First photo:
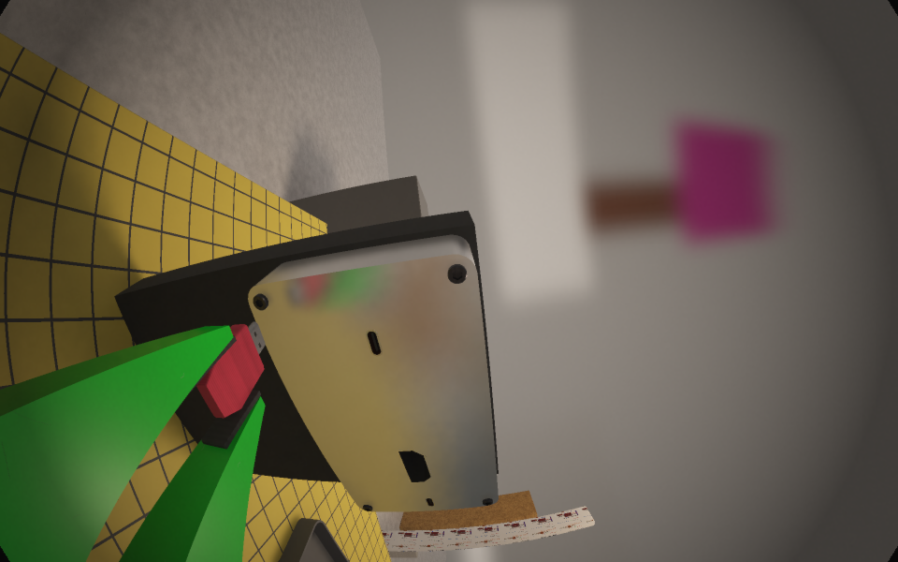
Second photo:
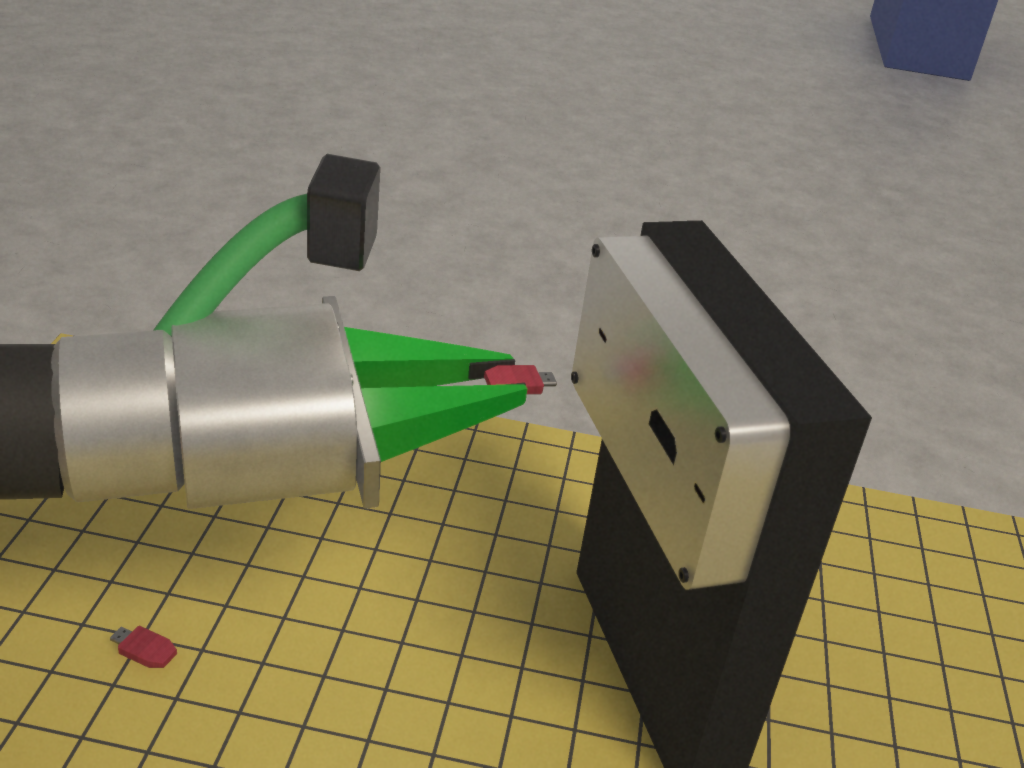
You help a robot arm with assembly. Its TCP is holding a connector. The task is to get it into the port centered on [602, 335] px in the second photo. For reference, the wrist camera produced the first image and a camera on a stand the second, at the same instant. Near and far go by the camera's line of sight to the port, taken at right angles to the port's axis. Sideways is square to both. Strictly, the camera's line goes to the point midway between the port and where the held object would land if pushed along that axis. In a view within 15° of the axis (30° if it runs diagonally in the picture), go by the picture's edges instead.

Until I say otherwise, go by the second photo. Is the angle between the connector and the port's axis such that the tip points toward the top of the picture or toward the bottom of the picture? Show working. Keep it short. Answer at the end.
Tip at (554, 379)
20 mm back along its center line: (509, 380)
If it were straight, that would be at (508, 382)
The difference has a component of 2.4 px toward the top of the picture
At about 2.4 px/mm, that's 2.4 / 2.4 = 1.0 mm
Its tail end leans asin(1.0 / 20) = 3° that way, so its tip points toward the bottom of the picture
Answer: Down

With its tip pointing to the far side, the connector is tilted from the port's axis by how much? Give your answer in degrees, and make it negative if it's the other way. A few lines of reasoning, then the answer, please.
If it were straight, the connector would be seen about 71° from end-on
It's seen about 69° from end-on
Its tail end leans 71 - 69 = 2° to the near side, so its tip points to the far side
Answer: 2

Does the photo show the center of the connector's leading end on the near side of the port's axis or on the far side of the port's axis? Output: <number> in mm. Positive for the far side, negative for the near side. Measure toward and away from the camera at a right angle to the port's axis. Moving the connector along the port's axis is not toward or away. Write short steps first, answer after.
The second photo: tip at (554, 379), port at (602, 335)
The first photo: tip at (258, 333), port at (374, 343)
Let g be the gap along the axis, d the offset away from the second photo's camera, and s the offset downward in the second photo
s ≈ 16.6 mm
In the second photo it looks 21.5 mm out along the axis: 0.93 g + 0.36 d - 0.01 s = 21.5
In the first photo it looks -33.0 mm across the axis (right is positive): -0.9 d - 0.43 s = -33.0
Solving: g = 12.2 mm, d = 28.7 mm
Answer: 28.7
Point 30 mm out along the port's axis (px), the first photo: (352, 412)
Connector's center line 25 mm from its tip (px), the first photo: (218, 389)
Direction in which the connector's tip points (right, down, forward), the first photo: [-0.09, -0.38, 0.92]
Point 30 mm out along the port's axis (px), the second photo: (531, 339)
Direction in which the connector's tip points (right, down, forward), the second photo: [0.95, -0.02, 0.32]
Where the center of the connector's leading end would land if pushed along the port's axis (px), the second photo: (581, 377)
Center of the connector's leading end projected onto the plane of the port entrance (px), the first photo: (275, 314)
